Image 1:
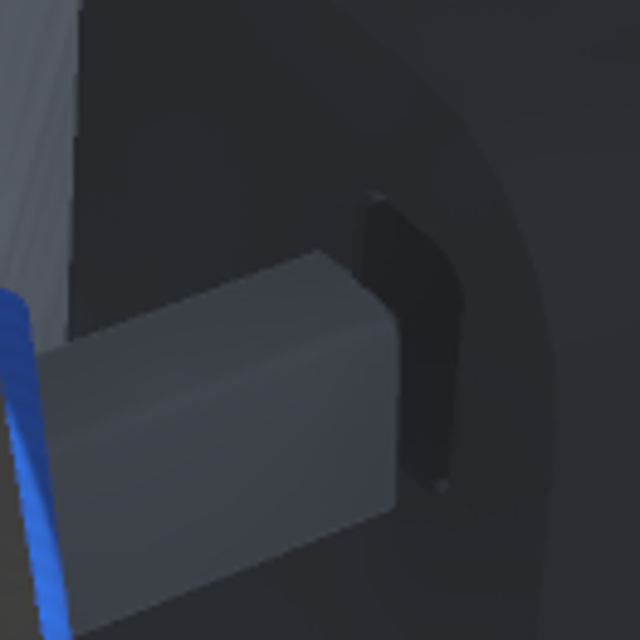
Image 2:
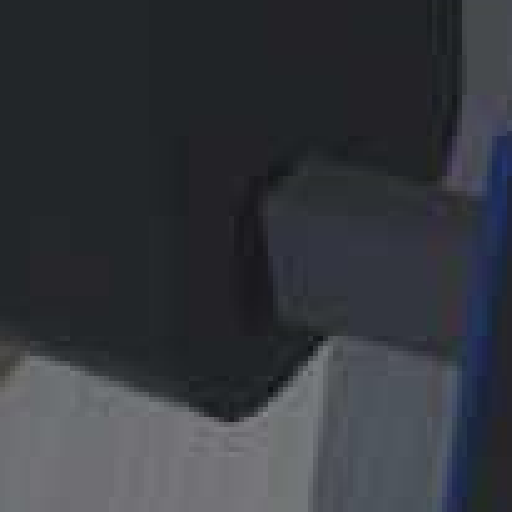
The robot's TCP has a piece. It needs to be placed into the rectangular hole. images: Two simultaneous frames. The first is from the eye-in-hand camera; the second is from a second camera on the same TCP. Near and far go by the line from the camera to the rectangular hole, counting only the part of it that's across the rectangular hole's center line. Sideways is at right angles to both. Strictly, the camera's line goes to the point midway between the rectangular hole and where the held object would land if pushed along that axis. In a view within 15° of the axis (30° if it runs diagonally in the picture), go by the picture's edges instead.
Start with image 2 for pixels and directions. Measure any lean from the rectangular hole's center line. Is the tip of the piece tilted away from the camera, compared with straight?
Yes
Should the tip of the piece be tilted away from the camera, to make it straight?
No
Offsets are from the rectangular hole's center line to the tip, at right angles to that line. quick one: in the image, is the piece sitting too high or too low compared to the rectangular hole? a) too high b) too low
a
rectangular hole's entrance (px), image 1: (402,341)
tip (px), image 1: (363,376)
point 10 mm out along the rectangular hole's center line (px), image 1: (143,417)
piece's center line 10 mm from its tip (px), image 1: (106,475)
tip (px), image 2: (291,236)
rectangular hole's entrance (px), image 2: (270,243)
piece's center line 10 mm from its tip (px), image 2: (445,275)
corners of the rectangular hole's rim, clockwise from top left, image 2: (234,204), (293,147), (303,279), (246,340)
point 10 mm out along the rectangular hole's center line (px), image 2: (424,291)
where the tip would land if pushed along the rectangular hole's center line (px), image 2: (268,229)
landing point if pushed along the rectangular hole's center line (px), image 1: (400,365)
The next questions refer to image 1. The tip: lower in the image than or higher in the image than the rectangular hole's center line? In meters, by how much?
lower, 0.001 m
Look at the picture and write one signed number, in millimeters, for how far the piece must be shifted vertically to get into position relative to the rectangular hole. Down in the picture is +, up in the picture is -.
-1 mm
